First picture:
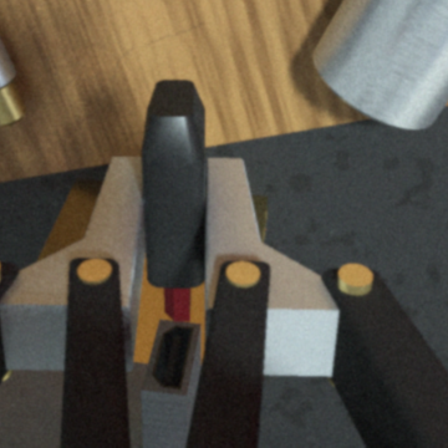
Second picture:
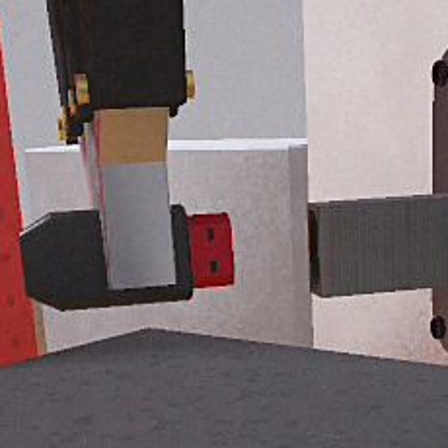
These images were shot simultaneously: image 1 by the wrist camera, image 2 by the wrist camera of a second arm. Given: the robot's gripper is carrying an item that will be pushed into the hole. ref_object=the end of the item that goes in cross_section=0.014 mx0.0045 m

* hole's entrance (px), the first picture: x=172, y=355
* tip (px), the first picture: x=178, y=293
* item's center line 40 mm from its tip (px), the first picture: x=173, y=98
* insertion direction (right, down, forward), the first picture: [0.00, 0.89, 0.46]
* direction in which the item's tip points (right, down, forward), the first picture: [0.01, 0.89, 0.46]
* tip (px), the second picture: x=230, y=249
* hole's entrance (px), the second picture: x=314, y=250
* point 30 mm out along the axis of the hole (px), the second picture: x=165, y=262
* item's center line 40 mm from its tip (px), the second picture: x=23, y=264
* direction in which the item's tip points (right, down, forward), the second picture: [0.96, -0.13, 0.25]
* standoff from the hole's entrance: 0.0167 m
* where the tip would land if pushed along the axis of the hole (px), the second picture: x=311, y=242
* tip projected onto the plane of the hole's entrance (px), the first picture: x=179, y=361
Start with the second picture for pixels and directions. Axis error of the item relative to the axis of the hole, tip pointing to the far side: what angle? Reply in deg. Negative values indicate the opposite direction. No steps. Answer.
0.6
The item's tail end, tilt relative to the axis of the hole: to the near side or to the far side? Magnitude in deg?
near side, 0.6°
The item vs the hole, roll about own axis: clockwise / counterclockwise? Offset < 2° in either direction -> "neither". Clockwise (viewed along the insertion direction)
counterclockwise
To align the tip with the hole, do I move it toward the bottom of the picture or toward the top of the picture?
down
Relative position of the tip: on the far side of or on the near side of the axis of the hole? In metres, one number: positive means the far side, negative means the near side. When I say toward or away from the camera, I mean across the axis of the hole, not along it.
0.0013
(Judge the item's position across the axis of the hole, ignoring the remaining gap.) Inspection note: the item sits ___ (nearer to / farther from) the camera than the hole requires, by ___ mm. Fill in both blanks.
Farther from, 1.3 mm
